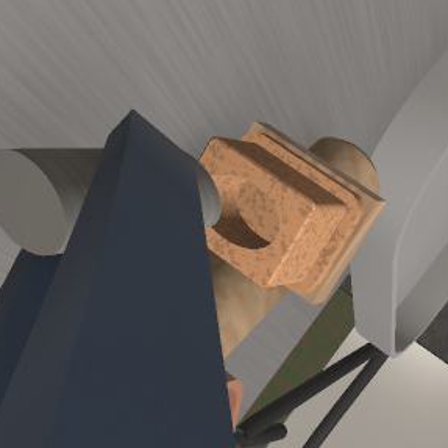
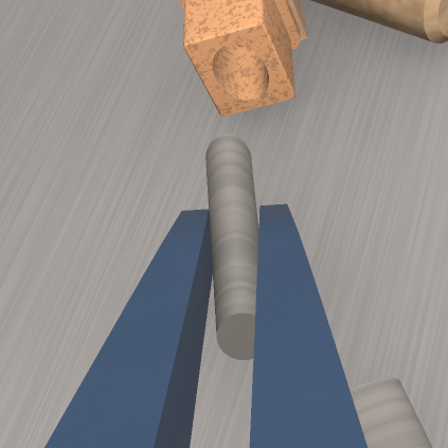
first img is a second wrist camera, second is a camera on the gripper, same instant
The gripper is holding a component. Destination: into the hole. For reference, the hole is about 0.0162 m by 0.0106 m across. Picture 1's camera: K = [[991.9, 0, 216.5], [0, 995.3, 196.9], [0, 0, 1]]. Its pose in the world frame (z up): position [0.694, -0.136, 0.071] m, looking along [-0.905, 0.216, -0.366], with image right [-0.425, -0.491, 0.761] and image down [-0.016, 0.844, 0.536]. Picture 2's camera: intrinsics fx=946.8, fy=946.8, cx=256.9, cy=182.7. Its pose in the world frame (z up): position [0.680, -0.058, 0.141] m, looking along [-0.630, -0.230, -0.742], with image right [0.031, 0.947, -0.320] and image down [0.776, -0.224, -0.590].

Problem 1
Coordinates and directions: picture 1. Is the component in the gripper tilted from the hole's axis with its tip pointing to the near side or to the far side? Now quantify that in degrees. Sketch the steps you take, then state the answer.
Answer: Tip at [185, 187]
30 mm back along its center line: [69, 197]
If it were straight, that would be at [71, 181]
The difference has a component of 2.2 px to the far side
At about 7.04 px/mm, that's 2.2 / 7.04 = 0.3 mm
Its tail end leans asin(0.3 / 30) = 1° that way, so its tip points to the near side
Answer: 1° to the near side

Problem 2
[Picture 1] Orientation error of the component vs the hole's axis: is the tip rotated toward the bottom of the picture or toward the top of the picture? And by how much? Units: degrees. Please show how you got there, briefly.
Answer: Tip at [185, 187]
30 mm back along its center line: [69, 197]
If it were straight, that would be at [71, 181]
The difference has a component of 16.4 px toward the bottom of the picture
At about 8.38 px/mm, that's 16.4 / 8.38 = 2.0 mm
Its tail end leans asin(2.0 / 30) = 4° that way, so its tip points toward the top of the picture
Answer: 4° up

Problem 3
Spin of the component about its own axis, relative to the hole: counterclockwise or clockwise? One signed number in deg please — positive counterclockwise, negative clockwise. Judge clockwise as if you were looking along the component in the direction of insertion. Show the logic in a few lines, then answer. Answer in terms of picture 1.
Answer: Across its tip, its midline runs from [156, 153] to [215, 222]
Matched to the hole, that would run from [150, 162] to [222, 213]
So it's rolled about 15° clockwise
Answer: -15

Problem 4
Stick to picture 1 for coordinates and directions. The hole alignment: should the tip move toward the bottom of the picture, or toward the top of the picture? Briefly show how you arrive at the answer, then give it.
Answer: Tip at [185, 187], hole at [238, 211]
Gap along the axis ≈ 21.2 mm
Pushed straight in, it lands at [243, 190]
Its miss has a component of 20.6 px toward the top of the picture
Scale that way ≈ 6.02 px/mm
Offset = 20.6 / 6.02 = 3.4 mm
Answer: down
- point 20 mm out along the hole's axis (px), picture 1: [183, 210]
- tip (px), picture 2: [228, 160]
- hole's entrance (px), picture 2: [241, 73]
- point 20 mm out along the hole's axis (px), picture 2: [243, 147]
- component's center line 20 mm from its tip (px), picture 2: [235, 243]
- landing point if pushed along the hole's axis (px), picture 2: [227, 80]

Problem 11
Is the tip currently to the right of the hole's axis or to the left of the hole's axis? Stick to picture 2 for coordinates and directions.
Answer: left

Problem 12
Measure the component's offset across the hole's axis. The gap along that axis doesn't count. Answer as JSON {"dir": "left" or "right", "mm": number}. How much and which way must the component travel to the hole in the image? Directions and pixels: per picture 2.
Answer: {"dir": "right", "mm": 2.8}

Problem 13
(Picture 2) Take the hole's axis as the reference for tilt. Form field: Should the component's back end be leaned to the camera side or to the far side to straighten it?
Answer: The back end should be leaned 2° to the far side.
